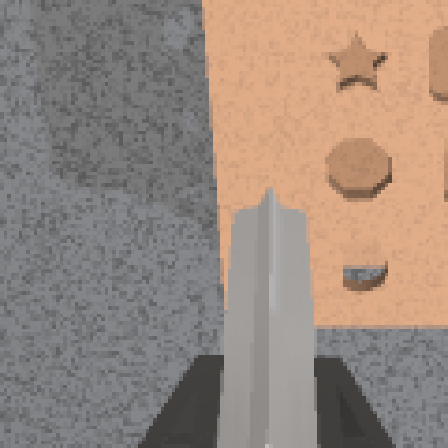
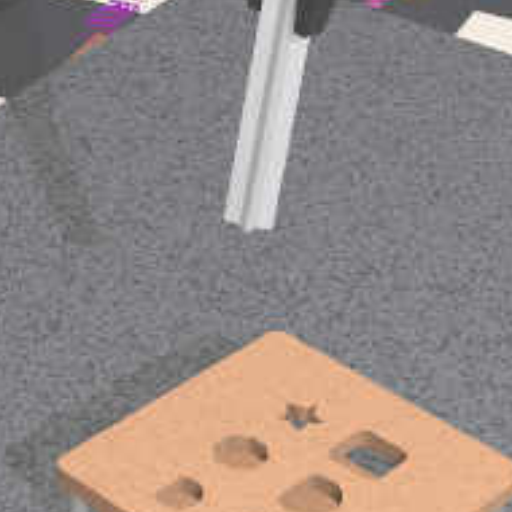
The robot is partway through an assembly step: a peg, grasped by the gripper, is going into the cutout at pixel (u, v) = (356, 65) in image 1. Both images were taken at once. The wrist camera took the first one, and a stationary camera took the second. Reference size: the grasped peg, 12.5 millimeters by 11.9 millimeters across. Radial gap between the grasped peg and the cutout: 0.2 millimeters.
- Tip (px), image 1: (270, 222)
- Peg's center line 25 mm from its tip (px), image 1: (269, 279)
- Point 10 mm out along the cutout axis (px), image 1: (356, 80)
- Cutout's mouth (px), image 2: (299, 414)
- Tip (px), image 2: (249, 220)
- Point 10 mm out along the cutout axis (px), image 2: (302, 385)
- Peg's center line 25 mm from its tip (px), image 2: (265, 133)
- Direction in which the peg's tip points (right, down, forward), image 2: [-0.12, 0.77, 0.63]
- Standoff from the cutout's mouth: 58.6 mm
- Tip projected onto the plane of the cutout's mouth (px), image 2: (235, 404)
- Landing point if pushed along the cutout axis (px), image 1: (286, 108)
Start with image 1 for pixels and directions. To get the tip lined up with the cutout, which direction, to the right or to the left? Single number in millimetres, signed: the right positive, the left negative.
14.1
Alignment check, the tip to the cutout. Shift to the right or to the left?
Right
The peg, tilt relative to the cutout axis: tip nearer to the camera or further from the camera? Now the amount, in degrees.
Further, 5 degrees
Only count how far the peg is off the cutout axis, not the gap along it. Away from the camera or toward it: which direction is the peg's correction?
Toward the camera.
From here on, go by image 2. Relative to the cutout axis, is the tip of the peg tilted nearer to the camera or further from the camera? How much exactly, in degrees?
Nearer, 1 degree
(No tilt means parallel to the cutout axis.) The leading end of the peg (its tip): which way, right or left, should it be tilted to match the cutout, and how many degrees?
Right, 5°
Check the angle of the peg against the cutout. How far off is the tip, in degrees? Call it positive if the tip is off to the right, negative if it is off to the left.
-5°
